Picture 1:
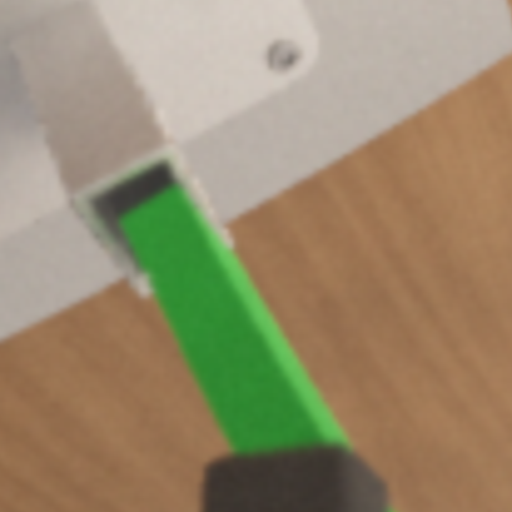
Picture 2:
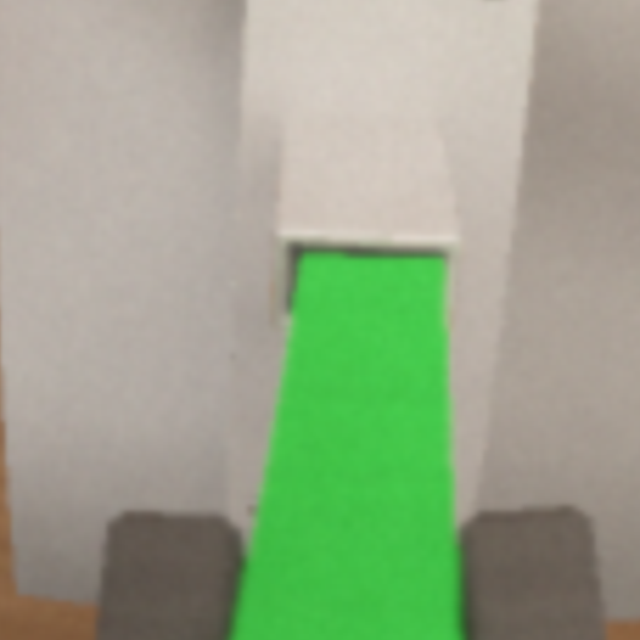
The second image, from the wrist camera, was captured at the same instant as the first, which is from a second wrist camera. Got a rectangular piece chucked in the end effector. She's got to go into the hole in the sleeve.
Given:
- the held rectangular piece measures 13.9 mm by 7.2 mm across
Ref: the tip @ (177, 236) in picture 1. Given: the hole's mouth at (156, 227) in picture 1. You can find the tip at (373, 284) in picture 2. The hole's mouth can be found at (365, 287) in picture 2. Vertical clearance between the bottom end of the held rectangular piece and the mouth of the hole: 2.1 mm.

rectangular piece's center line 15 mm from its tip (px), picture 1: (226, 328)
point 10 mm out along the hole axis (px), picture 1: (187, 289)
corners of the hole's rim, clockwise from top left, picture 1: (88, 202), (164, 162), (218, 247), (148, 285)
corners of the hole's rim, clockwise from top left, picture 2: (289, 246), (445, 252), (438, 325), (285, 319)
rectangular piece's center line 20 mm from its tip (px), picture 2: (366, 395)
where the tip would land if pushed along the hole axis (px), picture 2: (373, 274)
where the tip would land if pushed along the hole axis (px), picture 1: (171, 223)

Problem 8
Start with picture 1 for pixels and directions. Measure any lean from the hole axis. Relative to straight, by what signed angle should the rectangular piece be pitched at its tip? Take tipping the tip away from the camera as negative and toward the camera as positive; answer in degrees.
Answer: +3°

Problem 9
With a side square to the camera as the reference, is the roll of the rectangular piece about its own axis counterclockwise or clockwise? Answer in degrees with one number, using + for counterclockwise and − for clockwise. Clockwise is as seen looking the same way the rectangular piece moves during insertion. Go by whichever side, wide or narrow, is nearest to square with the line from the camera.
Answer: 9

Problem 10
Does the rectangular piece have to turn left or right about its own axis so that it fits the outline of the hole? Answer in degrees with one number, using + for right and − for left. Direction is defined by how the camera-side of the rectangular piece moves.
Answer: 4
